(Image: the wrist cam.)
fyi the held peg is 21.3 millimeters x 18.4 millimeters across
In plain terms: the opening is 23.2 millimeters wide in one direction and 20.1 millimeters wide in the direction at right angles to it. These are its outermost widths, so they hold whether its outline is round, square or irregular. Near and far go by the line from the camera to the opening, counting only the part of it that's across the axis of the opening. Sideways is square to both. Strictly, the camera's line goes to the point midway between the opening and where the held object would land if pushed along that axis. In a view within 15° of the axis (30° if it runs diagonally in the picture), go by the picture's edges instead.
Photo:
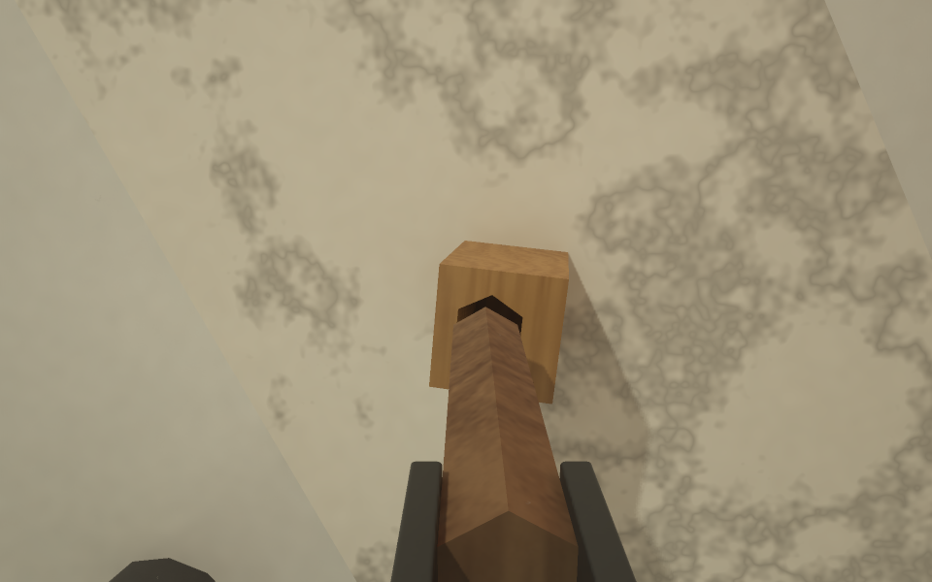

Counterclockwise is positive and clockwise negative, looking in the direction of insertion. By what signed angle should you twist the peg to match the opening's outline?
-5°
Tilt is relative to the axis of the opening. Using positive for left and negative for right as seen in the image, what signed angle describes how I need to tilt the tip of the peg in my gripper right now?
-8°
